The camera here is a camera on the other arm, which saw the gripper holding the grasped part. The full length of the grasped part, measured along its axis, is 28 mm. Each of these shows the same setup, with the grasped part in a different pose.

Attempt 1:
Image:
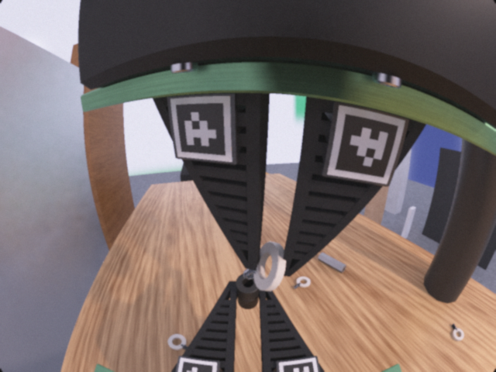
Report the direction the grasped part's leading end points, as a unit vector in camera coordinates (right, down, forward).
[-0.42, 0.54, 0.73]

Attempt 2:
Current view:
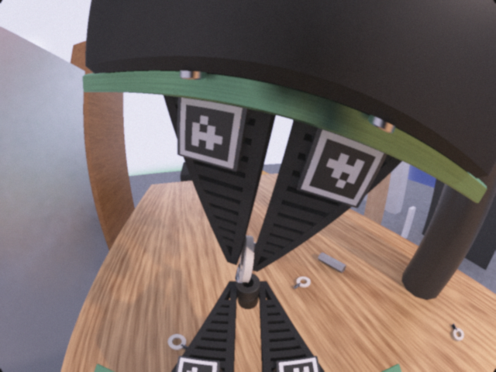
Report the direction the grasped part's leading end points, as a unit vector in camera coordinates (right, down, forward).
[-0.17, 0.80, 0.57]

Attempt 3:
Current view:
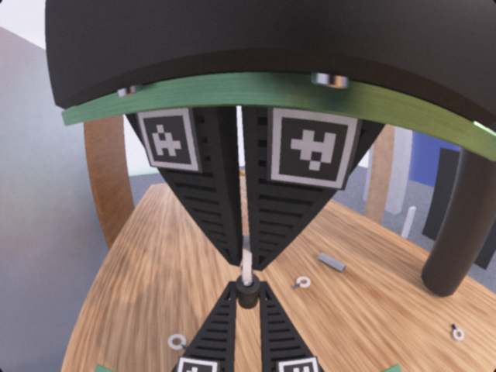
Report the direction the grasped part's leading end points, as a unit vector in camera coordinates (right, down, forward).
[-0.01, 0.85, 0.52]

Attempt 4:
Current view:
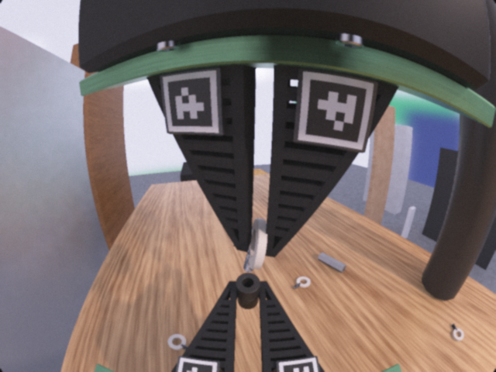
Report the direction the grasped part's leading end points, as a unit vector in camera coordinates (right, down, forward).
[-0.17, 0.80, 0.57]

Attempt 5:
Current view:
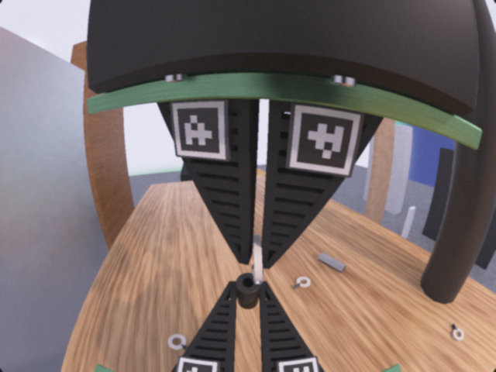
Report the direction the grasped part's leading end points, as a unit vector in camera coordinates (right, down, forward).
[0.05, 0.85, 0.53]

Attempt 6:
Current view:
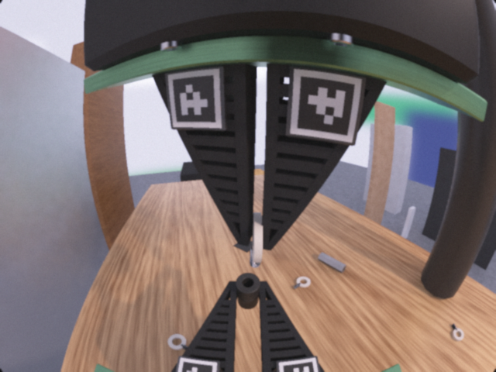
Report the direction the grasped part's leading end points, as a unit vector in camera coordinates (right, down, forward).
[-0.01, 0.83, 0.56]

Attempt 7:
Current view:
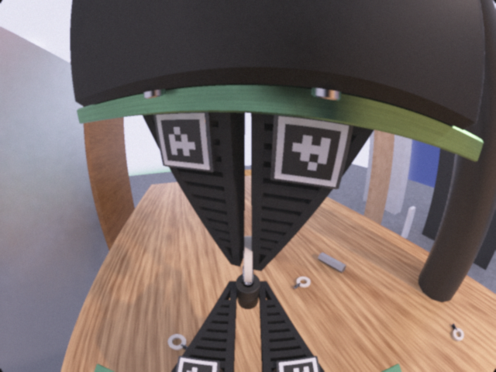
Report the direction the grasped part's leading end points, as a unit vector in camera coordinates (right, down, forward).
[0.00, 0.84, 0.54]
